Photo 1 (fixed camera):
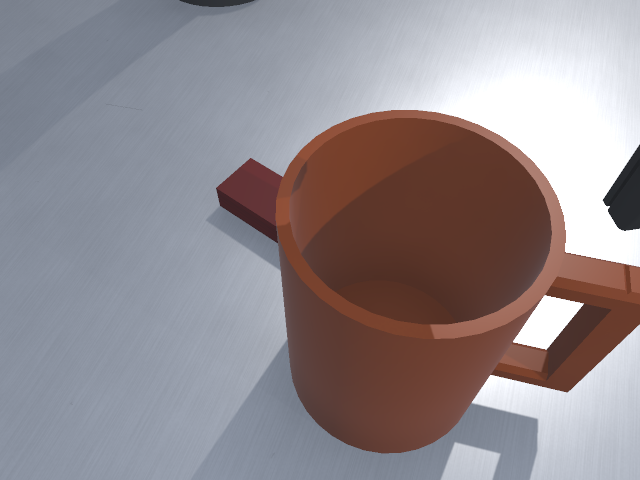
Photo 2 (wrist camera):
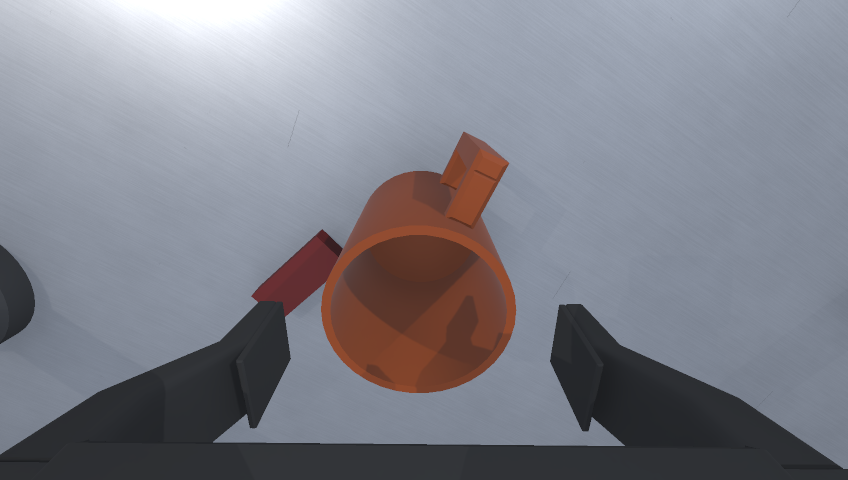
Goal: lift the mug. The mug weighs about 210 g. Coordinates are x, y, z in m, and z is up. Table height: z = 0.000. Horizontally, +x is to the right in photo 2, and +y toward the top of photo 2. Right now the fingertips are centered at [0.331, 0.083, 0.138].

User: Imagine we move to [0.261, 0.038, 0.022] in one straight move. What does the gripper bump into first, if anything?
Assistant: The mug

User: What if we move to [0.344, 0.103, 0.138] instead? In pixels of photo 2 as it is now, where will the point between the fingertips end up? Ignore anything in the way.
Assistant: [476, 261]

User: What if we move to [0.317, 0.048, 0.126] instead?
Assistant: [378, 403]

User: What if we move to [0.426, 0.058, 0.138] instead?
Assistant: [763, 407]

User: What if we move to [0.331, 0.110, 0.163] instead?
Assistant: [418, 286]

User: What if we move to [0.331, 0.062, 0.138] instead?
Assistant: [421, 395]

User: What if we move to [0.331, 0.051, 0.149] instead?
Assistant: [420, 461]

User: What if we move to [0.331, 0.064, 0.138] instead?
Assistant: [421, 391]

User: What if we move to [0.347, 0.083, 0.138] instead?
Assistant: [486, 332]
